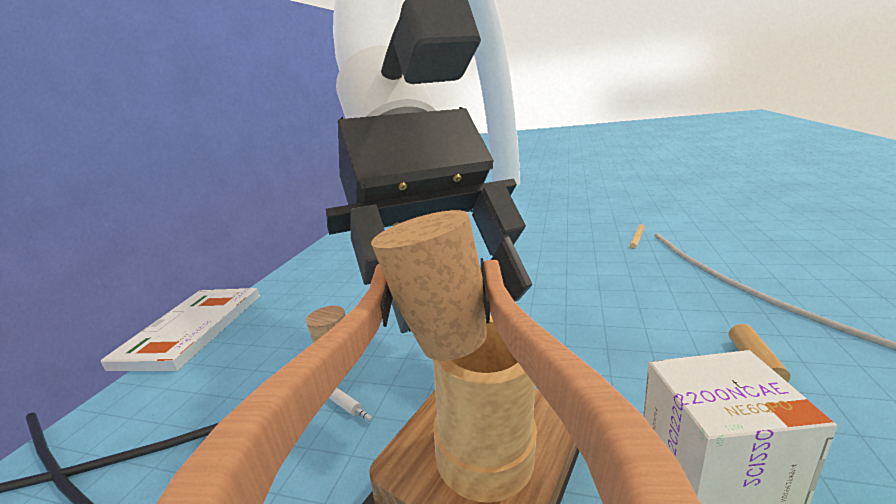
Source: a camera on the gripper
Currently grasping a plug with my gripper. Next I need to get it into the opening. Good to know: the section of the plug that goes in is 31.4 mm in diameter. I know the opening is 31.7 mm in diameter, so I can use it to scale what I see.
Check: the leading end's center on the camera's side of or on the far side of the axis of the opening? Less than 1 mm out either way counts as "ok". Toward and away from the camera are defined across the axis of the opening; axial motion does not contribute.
Camera's side

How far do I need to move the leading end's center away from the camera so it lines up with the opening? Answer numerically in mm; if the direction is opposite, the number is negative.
10.7

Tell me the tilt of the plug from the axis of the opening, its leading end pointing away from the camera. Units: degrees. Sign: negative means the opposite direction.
-6.3

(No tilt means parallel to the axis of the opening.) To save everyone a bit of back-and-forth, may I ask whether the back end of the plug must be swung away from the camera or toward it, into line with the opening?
Toward

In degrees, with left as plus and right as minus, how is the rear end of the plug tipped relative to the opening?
+13.3°

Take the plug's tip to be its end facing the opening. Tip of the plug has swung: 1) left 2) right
2

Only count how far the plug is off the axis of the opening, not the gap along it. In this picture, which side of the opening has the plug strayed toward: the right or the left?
It has strayed toward the left.

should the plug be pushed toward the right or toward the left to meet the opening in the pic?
toward the right

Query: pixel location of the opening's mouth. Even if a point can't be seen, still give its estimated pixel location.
(484, 344)

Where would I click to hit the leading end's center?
(454, 340)

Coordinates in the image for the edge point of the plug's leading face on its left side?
(423, 347)

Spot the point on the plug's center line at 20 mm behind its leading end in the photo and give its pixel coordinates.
(439, 291)

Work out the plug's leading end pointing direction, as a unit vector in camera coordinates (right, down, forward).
[0.26, 0.91, 0.31]

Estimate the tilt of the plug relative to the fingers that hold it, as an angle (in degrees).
98.2

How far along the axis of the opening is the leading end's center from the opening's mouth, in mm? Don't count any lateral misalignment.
10.8 mm

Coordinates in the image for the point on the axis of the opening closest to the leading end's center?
(484, 322)

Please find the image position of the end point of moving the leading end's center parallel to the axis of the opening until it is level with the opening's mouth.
(455, 363)
